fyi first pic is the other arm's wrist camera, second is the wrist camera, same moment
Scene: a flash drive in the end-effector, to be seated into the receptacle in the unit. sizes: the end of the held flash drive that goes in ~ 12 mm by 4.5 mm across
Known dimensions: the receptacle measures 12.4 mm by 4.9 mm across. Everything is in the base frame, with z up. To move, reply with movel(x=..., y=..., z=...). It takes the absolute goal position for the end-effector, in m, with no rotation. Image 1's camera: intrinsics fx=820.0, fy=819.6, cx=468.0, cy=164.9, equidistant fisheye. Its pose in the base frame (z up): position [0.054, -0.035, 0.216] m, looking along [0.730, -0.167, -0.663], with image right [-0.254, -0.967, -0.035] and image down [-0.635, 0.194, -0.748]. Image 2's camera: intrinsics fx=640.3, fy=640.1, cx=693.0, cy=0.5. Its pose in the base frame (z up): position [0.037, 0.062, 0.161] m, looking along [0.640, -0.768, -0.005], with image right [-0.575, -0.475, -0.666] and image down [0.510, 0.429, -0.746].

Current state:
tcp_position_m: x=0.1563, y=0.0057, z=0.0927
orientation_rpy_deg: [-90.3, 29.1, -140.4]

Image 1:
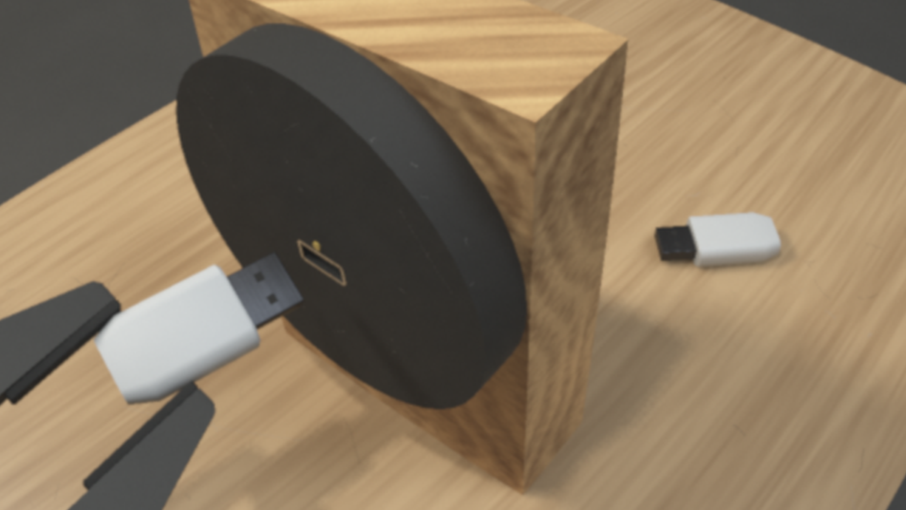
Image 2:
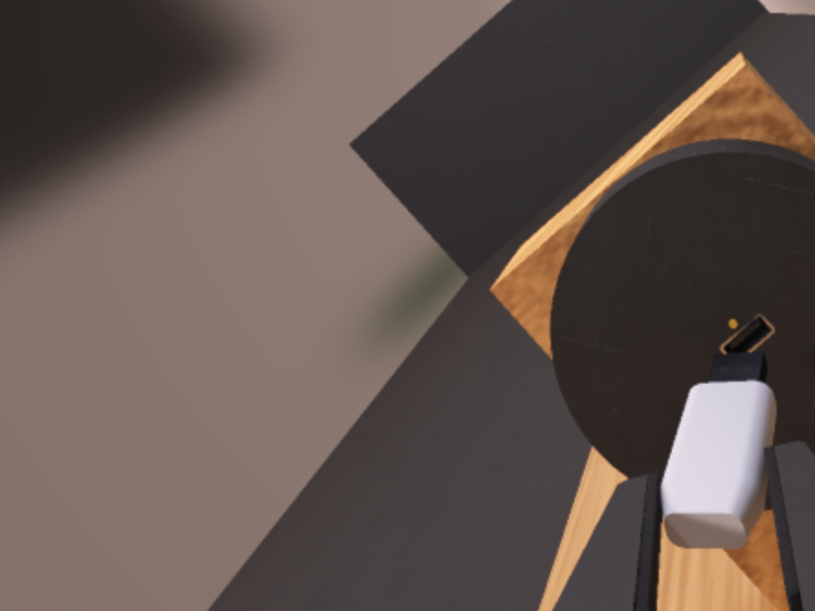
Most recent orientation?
[-90.3, 29.1, -140.4]

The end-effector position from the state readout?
x=0.1563, y=0.0057, z=0.0927
